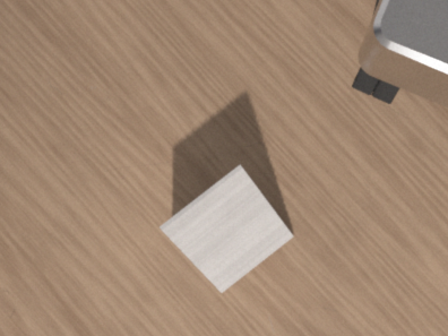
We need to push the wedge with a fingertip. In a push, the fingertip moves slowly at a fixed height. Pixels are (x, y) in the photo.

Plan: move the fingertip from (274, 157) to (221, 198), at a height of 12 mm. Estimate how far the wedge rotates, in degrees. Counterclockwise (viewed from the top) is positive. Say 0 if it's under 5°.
28
